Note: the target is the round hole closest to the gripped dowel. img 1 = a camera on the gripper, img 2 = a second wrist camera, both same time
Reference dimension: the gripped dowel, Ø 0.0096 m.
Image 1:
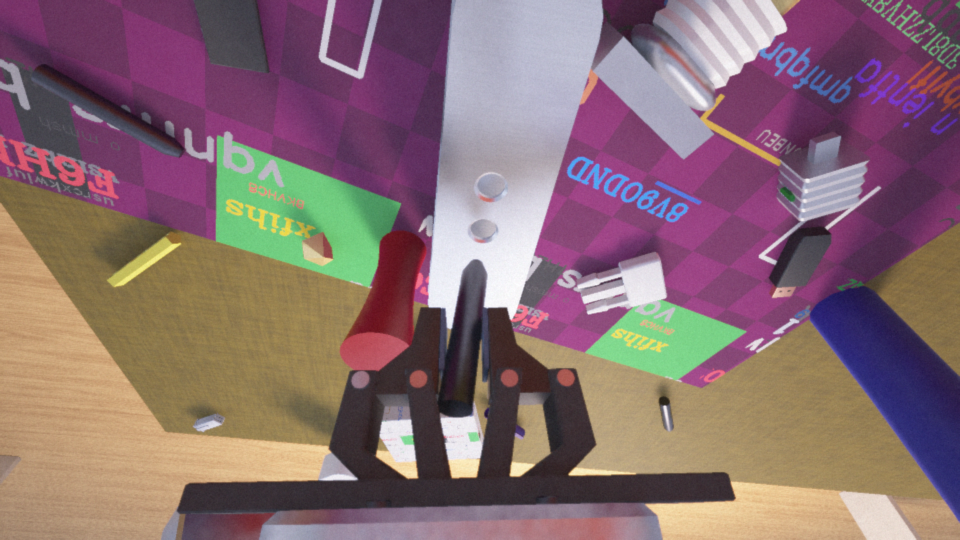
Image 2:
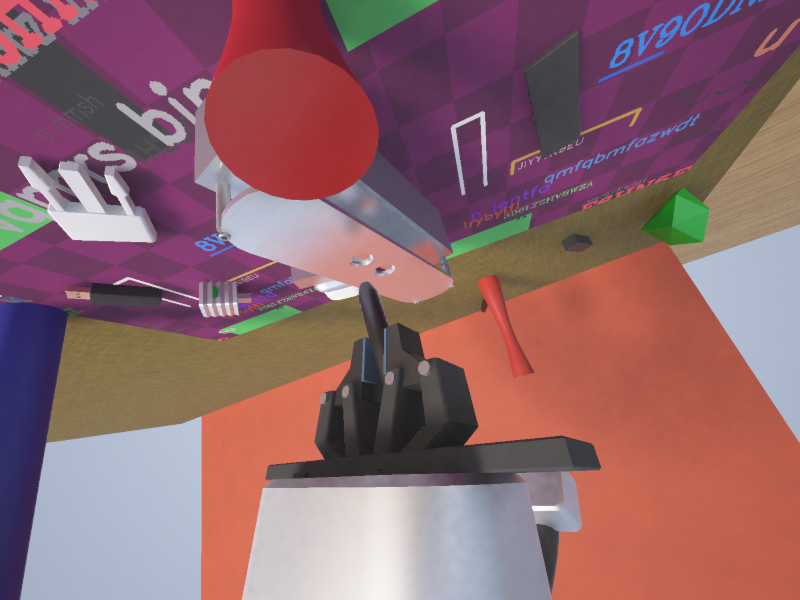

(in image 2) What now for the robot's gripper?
Tilt the gripped dowel's back end 3° left and 4° farther from the camera, pivoting on its tip. Move the gripped dowel 0.6 mm right and 4.2 mm farther from the camera. Then slide it straight in.
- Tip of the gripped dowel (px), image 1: [476, 264]
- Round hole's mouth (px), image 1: [483, 231]
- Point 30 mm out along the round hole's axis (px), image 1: [483, 284]
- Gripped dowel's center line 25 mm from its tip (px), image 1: [468, 315]
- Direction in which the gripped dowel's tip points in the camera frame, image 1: [0.09, -0.67, 0.73]
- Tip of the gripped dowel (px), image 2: [365, 284]
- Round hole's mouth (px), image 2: [361, 260]
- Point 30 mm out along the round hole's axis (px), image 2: [373, 315]
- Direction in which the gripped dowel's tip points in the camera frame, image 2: [-0.29, -0.87, 0.40]
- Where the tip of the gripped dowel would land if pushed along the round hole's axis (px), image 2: [359, 256]
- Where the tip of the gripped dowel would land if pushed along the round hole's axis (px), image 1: [476, 238]
